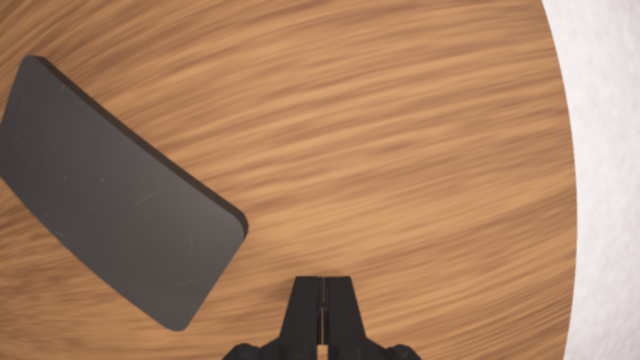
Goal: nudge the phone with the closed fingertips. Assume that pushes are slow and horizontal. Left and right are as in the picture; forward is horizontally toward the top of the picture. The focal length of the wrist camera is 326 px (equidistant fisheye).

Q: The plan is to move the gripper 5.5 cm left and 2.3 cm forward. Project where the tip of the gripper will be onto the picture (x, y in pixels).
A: (194, 241)

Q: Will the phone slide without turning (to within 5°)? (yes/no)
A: yes

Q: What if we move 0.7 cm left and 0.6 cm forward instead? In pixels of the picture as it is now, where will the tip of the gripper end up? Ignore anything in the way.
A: (307, 282)

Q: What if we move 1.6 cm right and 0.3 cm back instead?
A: (359, 299)

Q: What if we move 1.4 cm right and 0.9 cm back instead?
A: (353, 311)
